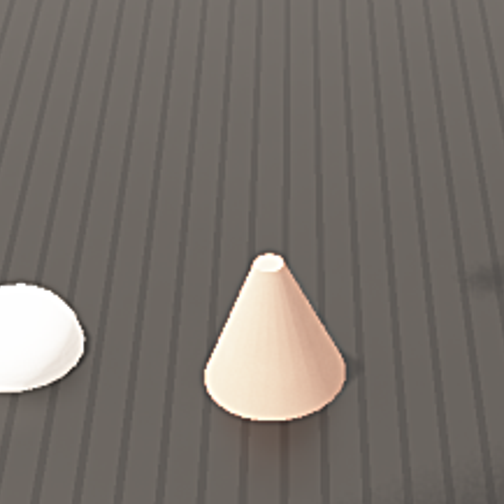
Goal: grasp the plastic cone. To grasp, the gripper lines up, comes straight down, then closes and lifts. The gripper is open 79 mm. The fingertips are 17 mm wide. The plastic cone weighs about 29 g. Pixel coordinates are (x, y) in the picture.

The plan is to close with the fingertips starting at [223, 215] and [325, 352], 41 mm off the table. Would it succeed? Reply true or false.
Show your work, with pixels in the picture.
Way in: clear.
The fingers overlap it by 4 mm from their tips.
Width at the pads: 11 mm
Once gripped, the pads press on it about 20° from head-on.
Weight: about 29 g
Center of mass: [273, 340], 0 mm horizontally from the middle of where it's gripped
The pads can hold that.
Answer: true
